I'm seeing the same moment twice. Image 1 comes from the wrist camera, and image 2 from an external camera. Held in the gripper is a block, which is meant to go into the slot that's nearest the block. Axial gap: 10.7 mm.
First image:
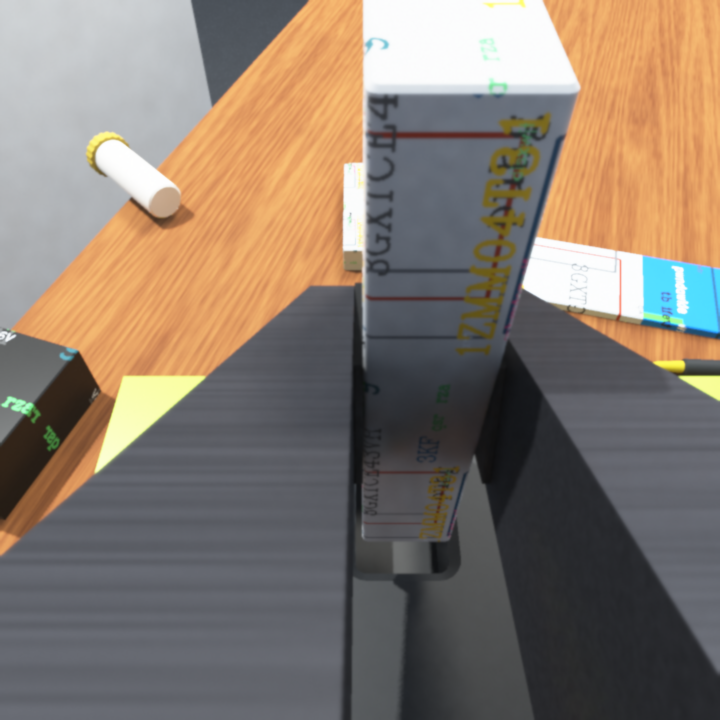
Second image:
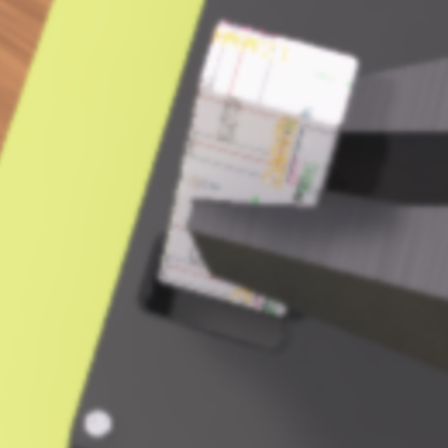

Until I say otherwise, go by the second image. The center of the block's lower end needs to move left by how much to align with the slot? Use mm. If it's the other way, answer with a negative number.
1

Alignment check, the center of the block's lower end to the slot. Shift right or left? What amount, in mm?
1 mm left

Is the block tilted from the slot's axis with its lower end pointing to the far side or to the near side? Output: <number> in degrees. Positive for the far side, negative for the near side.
0

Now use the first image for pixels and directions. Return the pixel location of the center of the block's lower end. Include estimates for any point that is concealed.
(402, 472)

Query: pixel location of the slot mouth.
(399, 495)

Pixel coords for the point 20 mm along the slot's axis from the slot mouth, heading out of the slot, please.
(405, 443)

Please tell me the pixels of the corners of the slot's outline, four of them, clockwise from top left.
(355, 432), (438, 432), (451, 569), (354, 569)

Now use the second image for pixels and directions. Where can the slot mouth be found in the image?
(221, 290)

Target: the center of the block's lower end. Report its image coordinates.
(229, 268)

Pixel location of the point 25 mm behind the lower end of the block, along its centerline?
(244, 211)

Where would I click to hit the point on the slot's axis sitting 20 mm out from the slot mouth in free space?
(232, 247)

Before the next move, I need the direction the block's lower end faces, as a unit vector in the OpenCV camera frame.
[0.02, 0.54, 0.84]

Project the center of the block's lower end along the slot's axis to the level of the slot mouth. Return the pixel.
(223, 291)

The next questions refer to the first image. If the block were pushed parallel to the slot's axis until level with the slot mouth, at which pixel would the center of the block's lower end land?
(399, 498)

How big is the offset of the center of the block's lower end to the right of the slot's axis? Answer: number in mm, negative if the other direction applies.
0
